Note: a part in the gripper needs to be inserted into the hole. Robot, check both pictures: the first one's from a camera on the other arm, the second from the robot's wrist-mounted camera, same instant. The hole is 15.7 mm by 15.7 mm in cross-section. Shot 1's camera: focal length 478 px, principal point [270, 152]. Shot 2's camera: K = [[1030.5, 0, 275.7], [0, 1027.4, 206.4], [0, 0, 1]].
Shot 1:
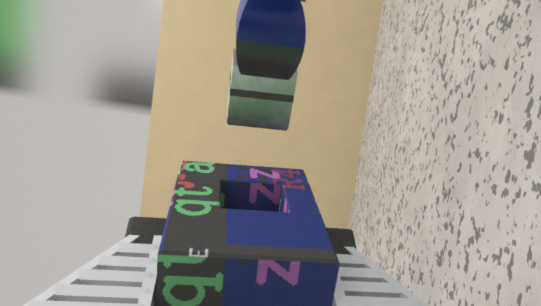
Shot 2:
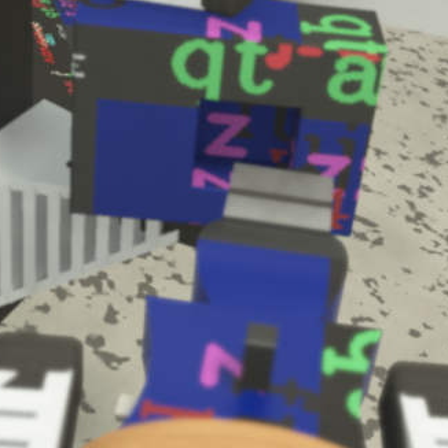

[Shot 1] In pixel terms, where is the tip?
[256, 116]
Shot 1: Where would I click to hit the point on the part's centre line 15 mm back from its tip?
[264, 54]
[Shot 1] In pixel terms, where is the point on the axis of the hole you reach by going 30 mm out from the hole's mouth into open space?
[266, 70]
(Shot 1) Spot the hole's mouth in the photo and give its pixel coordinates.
[253, 194]
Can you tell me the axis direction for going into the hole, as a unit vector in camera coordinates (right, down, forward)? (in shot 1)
[-0.11, 0.93, 0.34]
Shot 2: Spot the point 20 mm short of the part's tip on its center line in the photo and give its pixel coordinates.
[266, 295]
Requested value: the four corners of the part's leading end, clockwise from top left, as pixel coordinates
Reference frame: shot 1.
[228, 103], [281, 109], [286, 130], [228, 124]
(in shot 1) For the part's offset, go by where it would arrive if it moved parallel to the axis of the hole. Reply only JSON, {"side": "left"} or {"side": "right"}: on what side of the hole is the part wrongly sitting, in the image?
{"side": "left"}
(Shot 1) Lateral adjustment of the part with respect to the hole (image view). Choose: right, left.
Right
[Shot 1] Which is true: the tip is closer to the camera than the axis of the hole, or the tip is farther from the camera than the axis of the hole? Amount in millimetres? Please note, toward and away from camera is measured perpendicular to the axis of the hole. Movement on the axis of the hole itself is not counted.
4.4 mm farther
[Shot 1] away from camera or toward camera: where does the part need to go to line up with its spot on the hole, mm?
toward camera, 4.4 mm
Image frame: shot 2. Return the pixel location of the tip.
[278, 208]
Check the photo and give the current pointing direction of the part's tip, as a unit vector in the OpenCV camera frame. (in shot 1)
[-0.14, 0.89, 0.43]
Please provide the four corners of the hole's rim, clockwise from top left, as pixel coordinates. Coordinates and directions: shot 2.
[199, 99], [301, 109], [288, 195], [191, 186]
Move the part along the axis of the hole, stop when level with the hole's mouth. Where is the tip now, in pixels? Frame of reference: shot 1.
[248, 186]
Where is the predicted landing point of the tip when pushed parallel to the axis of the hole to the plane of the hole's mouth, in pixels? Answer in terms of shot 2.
[274, 146]
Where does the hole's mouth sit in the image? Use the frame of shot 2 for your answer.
[245, 149]
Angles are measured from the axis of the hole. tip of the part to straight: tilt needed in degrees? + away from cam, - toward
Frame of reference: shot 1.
-6°
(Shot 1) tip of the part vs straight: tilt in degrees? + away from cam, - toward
+6°
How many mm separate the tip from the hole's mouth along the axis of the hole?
18.1 mm
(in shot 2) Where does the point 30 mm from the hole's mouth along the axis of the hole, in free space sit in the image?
[246, 260]
